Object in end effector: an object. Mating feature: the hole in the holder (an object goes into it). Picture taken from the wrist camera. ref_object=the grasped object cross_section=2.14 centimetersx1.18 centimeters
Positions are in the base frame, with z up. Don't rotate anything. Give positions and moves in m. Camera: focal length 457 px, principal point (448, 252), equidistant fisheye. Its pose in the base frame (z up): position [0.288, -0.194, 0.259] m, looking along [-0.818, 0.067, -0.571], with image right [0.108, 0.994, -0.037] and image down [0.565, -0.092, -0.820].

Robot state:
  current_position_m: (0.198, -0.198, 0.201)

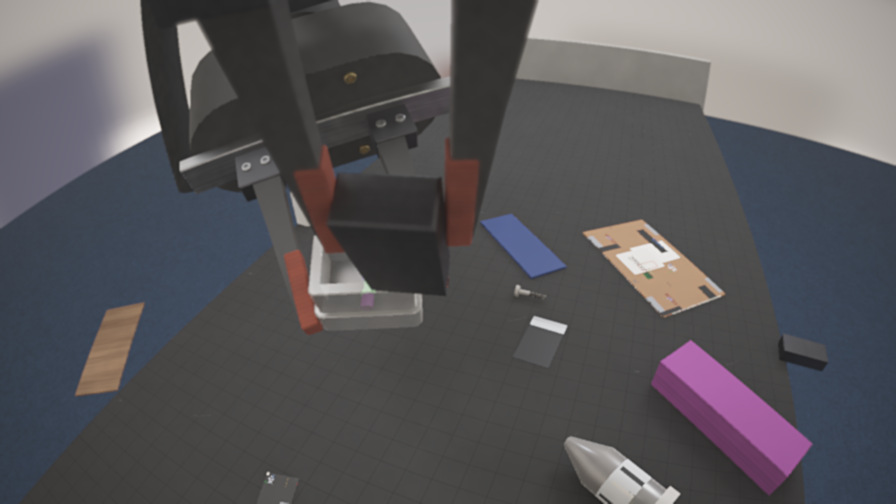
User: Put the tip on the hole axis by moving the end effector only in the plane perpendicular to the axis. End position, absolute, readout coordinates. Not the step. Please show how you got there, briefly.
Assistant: Now at (0.198, -0.198, 0.201)
Move by (-0.006, -0.015, 0.003)
x: 0.198 - 0.006 = 0.192
y: -0.198 - 0.015 = -0.213
z: 0.201 + 0.003 = 0.204
Answer: (0.192, -0.213, 0.204)
